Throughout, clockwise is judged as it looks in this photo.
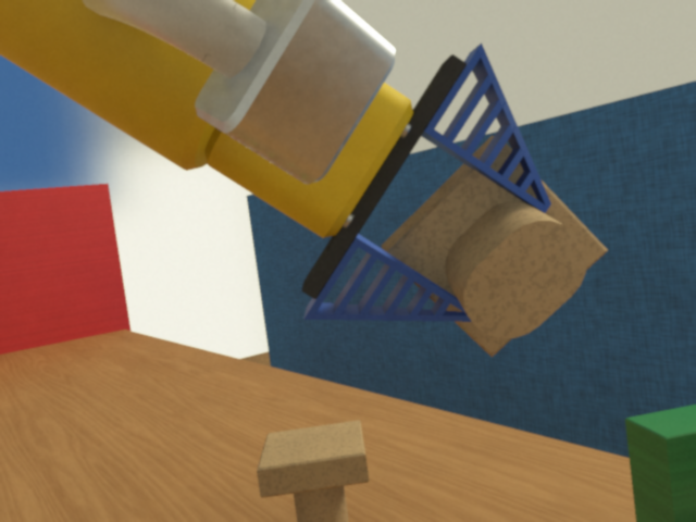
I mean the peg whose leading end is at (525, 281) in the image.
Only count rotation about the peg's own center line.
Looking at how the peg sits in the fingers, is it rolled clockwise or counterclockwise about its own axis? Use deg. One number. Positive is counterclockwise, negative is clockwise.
-11
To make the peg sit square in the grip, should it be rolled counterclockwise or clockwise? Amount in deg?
11° counterclockwise
